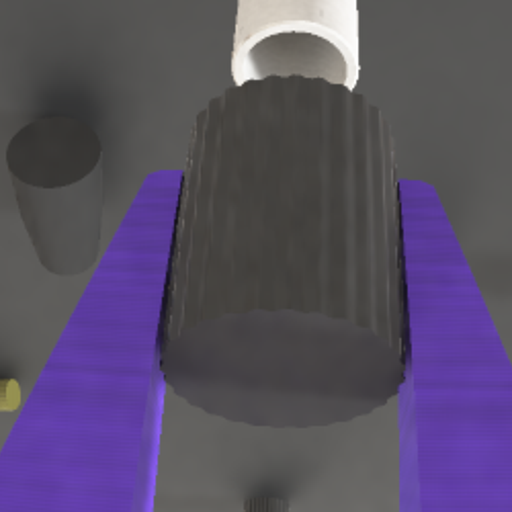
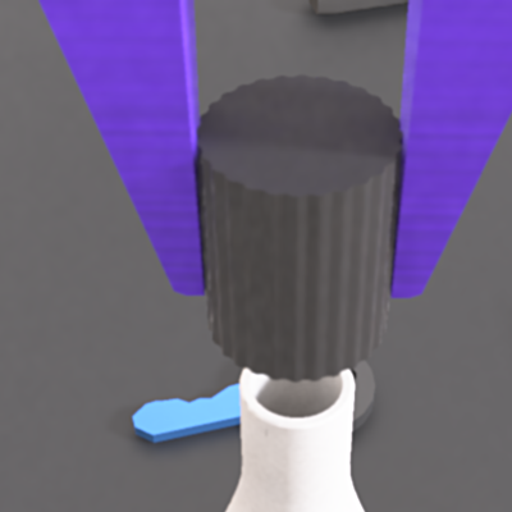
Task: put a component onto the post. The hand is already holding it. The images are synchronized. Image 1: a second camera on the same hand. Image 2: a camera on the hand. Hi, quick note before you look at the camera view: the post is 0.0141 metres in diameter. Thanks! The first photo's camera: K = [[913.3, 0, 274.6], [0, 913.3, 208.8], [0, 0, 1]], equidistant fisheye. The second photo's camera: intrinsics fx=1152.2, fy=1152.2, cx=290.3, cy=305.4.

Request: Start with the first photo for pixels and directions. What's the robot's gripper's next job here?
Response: It's lined up and straight, so push it straight on.
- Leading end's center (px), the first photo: [291, 149]
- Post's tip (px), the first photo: [295, 71]
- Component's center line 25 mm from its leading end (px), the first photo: [282, 366]
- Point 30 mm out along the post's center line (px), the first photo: [285, 299]
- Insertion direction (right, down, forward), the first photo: [0.04, -0.78, 0.63]
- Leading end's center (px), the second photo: [297, 315]
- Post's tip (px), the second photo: [296, 383]
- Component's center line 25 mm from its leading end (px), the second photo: [299, 139]
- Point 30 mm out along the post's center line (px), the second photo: [299, 191]
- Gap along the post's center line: 11.7 mm
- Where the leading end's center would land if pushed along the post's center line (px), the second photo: [296, 383]
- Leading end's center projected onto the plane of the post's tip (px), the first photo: [294, 72]
